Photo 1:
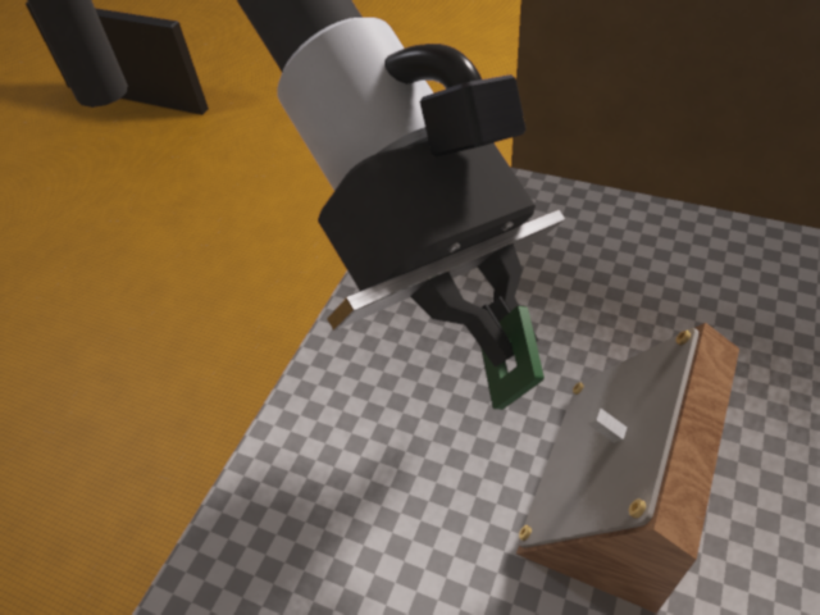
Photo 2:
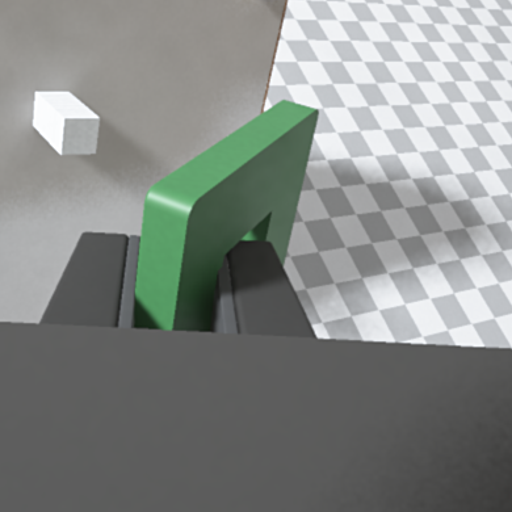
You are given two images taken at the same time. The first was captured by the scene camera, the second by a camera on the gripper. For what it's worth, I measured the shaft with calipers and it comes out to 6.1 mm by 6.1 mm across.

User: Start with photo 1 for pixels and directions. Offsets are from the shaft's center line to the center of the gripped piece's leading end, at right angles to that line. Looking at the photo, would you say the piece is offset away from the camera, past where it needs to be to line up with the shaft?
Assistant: Yes
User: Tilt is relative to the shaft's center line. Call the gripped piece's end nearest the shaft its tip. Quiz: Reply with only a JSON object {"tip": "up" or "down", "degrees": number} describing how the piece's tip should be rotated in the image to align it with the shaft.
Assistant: {"tip": "down", "degrees": 26}
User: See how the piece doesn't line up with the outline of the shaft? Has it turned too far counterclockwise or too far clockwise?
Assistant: counterclockwise
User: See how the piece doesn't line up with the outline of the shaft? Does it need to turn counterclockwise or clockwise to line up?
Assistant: clockwise
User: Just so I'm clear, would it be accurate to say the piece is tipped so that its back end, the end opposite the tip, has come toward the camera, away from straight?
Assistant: Yes
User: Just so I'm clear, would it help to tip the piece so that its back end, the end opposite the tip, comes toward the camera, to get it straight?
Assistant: No
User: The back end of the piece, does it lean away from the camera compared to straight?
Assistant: No
